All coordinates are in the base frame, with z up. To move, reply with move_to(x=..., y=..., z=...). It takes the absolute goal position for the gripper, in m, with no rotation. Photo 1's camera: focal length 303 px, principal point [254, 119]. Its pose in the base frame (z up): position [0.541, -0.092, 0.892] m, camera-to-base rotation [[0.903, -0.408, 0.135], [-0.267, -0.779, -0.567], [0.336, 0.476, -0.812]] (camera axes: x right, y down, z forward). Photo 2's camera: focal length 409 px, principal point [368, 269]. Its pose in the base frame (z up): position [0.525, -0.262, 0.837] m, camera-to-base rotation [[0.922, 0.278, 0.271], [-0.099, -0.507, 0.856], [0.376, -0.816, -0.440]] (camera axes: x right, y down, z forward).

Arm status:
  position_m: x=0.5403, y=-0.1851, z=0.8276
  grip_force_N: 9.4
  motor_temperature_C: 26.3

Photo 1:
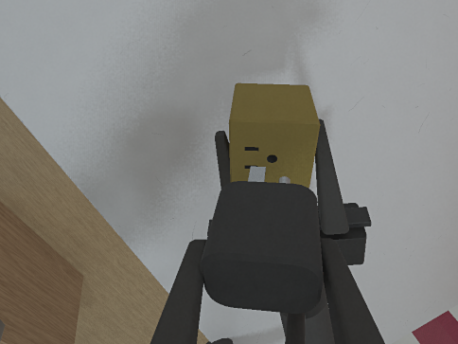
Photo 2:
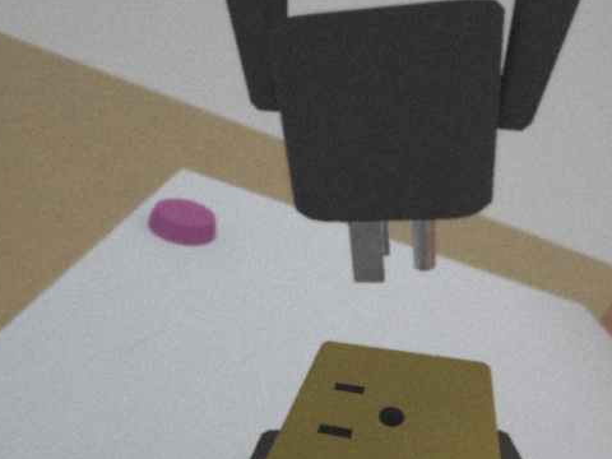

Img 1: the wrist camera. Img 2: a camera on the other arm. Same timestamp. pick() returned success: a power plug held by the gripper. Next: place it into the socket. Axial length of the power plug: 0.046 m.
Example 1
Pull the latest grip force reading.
9.4 N
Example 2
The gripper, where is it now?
x=0.5403, y=-0.1851, z=0.8276
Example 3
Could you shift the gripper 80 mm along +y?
move_to(x=0.5403, y=-0.1051, z=0.8276)
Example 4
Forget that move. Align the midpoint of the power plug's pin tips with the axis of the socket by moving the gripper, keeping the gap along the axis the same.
move_to(x=0.5330, y=-0.1971, z=0.8256)
